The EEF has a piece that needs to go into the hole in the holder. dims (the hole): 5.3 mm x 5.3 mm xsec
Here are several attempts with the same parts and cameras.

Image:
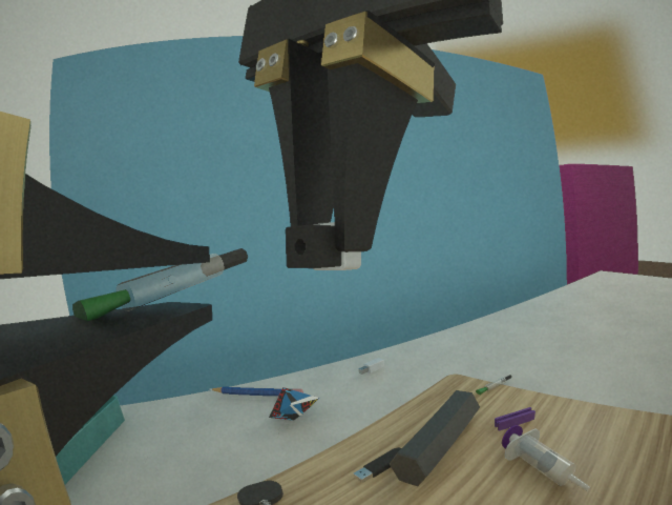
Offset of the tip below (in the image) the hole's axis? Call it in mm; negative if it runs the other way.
2.3
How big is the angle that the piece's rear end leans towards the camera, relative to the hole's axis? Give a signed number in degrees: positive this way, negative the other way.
12.0
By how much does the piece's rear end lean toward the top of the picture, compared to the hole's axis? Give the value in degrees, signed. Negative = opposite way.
-11.6

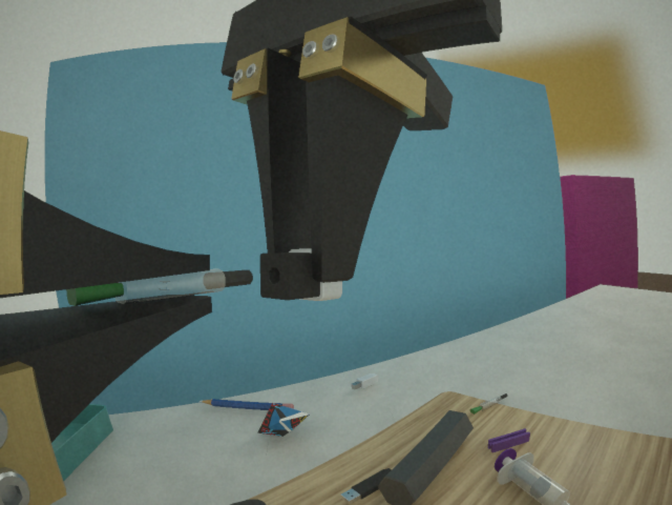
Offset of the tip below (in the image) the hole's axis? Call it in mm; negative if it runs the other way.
-0.1
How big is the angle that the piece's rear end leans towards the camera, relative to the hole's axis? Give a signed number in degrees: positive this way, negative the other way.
7.0
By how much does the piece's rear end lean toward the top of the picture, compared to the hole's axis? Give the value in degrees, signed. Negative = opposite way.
-2.3

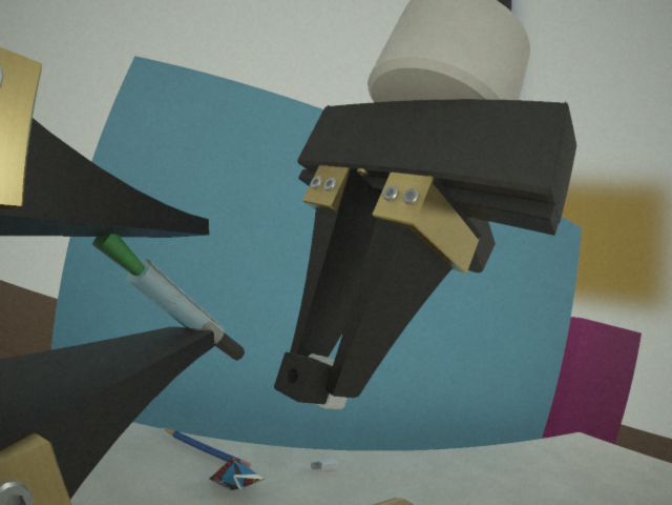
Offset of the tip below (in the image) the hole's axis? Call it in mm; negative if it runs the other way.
-3.9
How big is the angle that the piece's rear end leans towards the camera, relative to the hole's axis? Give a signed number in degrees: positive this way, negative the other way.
9.2
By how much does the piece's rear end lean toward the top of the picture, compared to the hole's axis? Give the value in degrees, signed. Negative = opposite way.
17.7
